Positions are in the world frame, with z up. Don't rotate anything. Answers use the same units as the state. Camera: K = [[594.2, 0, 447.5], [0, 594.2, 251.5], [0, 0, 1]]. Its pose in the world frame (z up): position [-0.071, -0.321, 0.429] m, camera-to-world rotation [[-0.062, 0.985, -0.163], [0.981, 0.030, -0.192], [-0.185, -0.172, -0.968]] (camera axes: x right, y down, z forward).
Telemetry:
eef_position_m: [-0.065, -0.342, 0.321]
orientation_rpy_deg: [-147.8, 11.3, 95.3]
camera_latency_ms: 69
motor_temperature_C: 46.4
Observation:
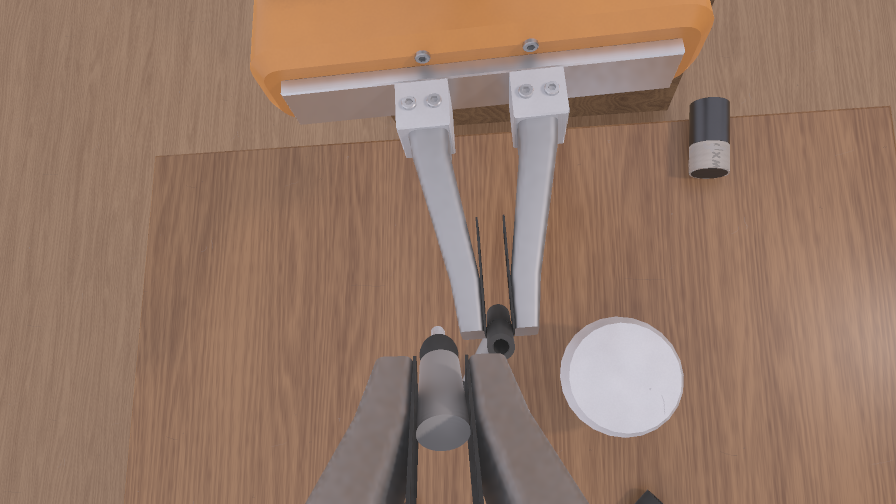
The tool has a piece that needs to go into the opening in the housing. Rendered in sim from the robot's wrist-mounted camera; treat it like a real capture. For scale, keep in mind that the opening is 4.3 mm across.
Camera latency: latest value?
69 ms
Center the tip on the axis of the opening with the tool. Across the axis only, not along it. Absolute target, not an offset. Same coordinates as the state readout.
[-0.061, -0.325, 0.317]
